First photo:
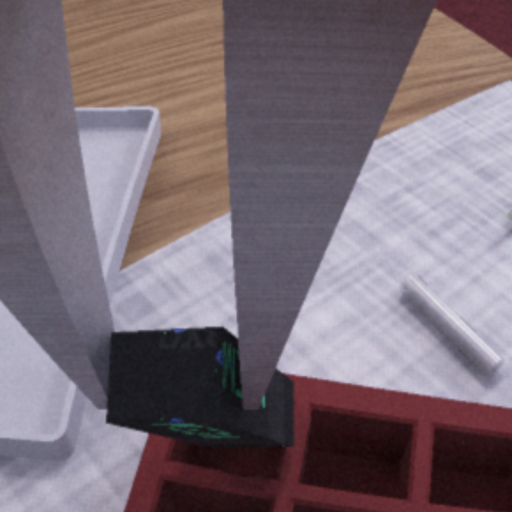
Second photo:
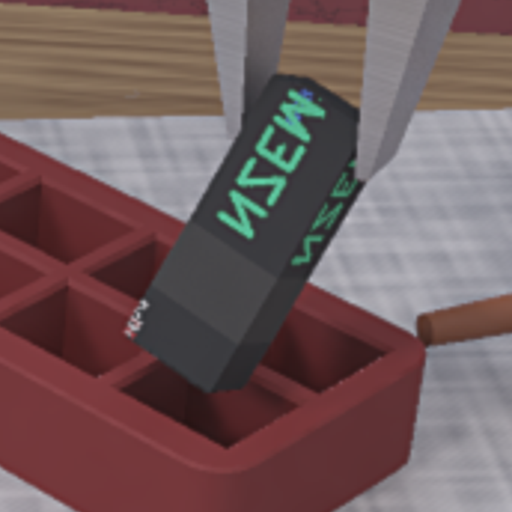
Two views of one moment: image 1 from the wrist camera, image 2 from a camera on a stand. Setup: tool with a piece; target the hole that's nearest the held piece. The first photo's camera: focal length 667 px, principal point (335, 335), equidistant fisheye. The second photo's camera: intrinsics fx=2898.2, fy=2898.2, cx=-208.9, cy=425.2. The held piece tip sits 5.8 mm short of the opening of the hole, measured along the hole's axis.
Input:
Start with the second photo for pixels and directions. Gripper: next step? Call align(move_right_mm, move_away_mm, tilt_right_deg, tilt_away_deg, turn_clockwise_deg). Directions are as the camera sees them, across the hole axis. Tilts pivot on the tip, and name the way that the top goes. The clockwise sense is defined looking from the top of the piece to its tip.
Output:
align(6.2, -1.4, -23, -17, 8)

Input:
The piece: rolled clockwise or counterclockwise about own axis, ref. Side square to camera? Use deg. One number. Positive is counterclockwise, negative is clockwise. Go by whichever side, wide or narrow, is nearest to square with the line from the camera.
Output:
-20

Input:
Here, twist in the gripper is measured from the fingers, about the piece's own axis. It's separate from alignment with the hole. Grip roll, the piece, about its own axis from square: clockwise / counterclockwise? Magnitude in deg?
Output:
clockwise, 1°
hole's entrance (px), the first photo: (231, 430)
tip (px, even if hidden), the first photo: (253, 415)
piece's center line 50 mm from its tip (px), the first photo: (186, 386)
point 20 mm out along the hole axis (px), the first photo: (227, 390)
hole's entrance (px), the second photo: (208, 393)
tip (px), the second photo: (181, 363)
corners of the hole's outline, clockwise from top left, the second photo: (117, 386), (191, 344), (300, 401), (226, 445)
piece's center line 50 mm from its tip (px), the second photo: (303, 157)
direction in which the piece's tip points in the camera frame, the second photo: [-0.45, 0.83, 0.33]
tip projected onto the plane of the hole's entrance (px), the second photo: (179, 386)
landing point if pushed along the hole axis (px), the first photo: (253, 426)
